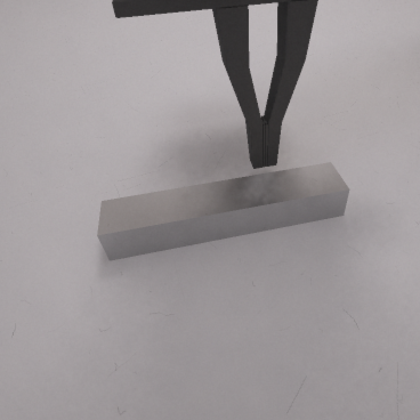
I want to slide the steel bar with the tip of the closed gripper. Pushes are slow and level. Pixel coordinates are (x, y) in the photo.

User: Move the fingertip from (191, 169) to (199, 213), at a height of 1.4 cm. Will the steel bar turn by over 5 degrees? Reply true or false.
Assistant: true
